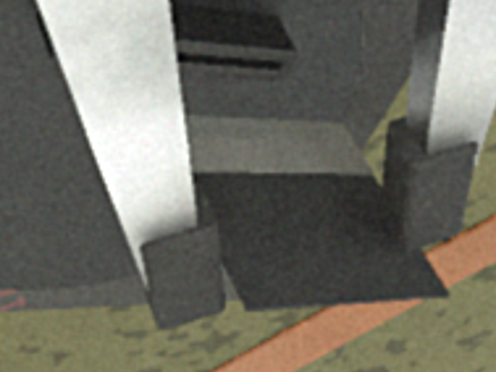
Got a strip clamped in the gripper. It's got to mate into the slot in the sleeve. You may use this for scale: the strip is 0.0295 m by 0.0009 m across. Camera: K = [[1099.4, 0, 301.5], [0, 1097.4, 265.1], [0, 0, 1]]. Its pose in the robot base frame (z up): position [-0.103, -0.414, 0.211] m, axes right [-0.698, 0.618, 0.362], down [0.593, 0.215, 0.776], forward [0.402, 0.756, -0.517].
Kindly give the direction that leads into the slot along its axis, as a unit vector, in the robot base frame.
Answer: [0.00, 0.00, -1.00]
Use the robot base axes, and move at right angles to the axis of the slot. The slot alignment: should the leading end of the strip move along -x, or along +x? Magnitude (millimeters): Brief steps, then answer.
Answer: Move right ≈ -4.7 mm, along [-0.88, 0.47, 0.00]
Move farther from the camera ≈ -6.2 mm, along [0.47, 0.88, 0.00]
x: -4.7 × -0.88 + -6.2 × 0.47 = 1.2 mm
Final answer: +x, 1.2 mm
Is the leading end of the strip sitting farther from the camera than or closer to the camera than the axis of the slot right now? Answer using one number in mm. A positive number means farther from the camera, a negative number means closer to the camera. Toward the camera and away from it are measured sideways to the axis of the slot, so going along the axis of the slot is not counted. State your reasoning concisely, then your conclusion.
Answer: Leading end at (250, 121), slot at (182, 59)
Gap along the axis ≈ 9.1 mm
Pushed straight in, it lands at (227, 73)
Its miss has a component of 32.0 px farther from the camera
Scale that way ≈ 5.19 px/mm
Offset = 32.0 / 5.19 = 6.2 mm
Final answer: 6.2
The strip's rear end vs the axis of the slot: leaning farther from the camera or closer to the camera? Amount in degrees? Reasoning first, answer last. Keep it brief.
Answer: If it were straight, the strip would be seen about 51° from end-on
It's seen about 50° from end-on
Its rear end leans 51 - 50 = 1° closer to the camera, so its leading end points farther from the camera
Final answer: Closer, 1°
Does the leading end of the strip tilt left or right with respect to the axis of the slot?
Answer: Left
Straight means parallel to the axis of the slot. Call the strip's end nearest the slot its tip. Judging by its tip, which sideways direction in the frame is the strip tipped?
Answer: Left
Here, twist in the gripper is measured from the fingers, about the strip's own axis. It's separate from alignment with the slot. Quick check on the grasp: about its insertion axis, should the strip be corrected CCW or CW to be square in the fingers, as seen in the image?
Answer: CCW
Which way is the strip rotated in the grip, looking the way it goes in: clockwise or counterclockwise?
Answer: clockwise
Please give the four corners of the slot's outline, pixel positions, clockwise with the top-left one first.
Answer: (73, 44), (282, 63), (278, 72), (70, 54)
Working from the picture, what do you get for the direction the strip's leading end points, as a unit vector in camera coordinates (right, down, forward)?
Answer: [-0.41, -0.74, 0.53]
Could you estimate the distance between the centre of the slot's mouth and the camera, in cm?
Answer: 14.6 cm
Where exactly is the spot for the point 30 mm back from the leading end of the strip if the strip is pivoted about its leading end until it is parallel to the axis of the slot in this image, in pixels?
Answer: (337, 303)
